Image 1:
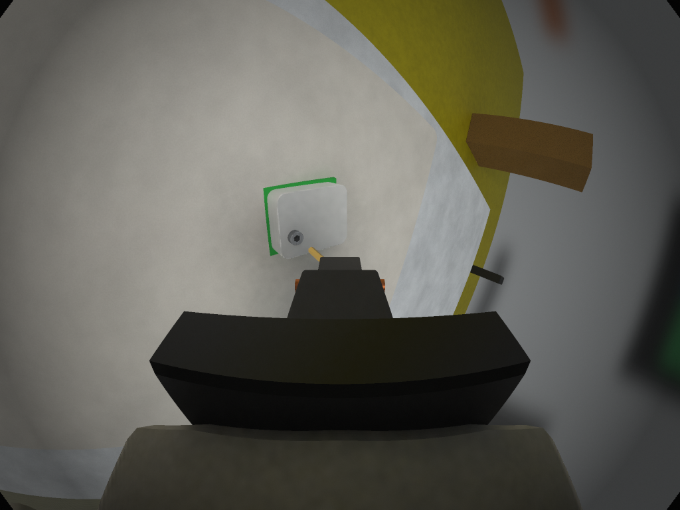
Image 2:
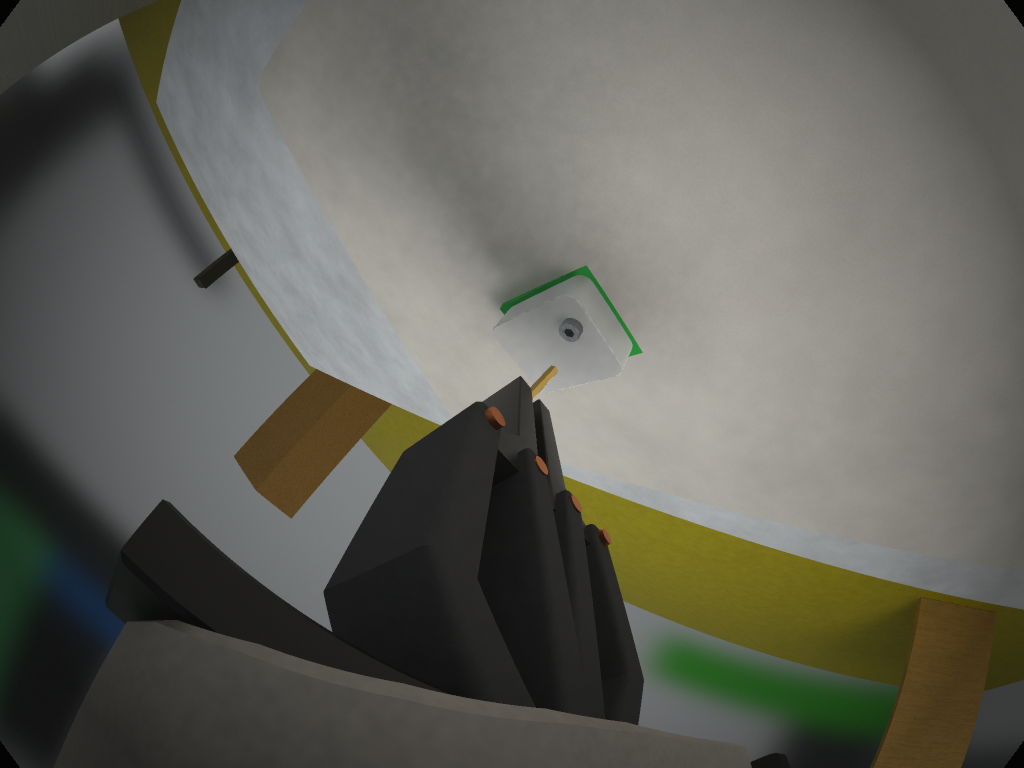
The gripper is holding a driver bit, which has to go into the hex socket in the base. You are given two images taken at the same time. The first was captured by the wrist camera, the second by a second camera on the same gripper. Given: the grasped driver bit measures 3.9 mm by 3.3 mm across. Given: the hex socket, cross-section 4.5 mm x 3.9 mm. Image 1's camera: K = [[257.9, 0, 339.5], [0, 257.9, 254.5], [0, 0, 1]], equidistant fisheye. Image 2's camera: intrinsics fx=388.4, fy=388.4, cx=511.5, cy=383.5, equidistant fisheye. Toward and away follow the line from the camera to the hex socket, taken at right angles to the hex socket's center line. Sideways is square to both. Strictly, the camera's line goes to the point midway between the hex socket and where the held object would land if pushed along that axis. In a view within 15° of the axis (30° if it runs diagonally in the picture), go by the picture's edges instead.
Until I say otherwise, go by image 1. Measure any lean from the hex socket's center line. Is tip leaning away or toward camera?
toward
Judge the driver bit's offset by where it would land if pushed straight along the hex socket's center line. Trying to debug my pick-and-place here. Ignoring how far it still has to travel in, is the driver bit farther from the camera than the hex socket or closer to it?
Closer
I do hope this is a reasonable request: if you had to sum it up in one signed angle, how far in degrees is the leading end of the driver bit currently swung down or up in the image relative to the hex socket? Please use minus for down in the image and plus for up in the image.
+6°
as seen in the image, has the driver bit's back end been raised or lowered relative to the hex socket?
it's been lowered.
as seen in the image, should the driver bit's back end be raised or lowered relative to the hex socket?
it should be raised.
